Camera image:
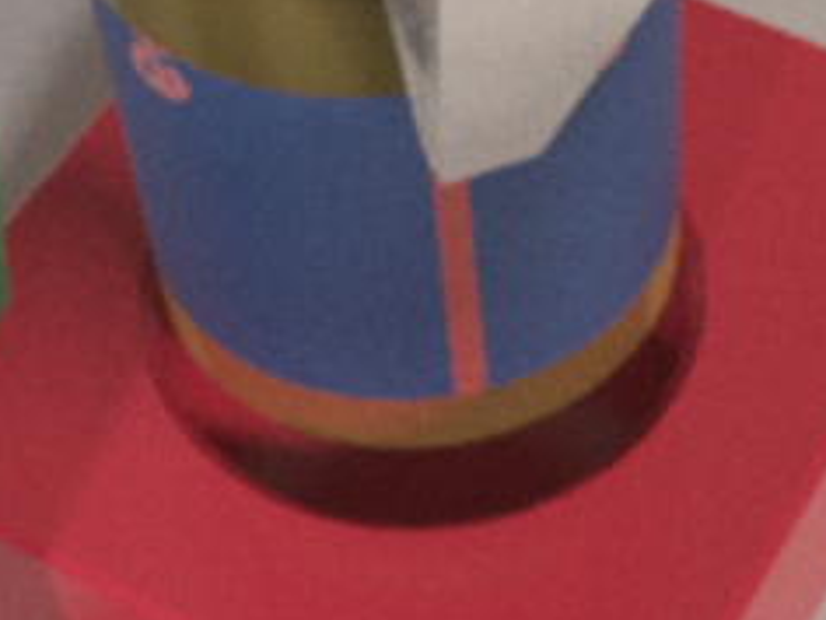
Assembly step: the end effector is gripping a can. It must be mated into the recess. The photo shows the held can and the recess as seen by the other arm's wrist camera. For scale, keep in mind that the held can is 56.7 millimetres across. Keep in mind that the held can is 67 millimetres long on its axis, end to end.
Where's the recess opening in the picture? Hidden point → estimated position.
(422, 285)
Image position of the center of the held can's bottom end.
(420, 247)
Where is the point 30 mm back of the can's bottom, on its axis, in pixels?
(397, 55)
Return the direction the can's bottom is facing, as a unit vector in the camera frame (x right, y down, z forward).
[0.04, 0.63, 0.77]
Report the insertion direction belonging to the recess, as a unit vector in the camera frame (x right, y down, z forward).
[0.02, 0.59, 0.81]
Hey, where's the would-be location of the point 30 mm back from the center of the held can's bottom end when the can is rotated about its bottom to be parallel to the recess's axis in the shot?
(404, 66)
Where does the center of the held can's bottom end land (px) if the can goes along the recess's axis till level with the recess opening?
(424, 291)
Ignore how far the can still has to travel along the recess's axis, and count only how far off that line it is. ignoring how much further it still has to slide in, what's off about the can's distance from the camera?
it's too close
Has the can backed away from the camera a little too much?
No
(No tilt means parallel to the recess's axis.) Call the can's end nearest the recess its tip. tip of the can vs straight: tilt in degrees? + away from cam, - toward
-3°
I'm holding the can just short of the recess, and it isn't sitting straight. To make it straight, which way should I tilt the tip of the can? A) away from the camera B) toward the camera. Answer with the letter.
A
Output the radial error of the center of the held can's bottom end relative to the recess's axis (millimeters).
0.9 mm
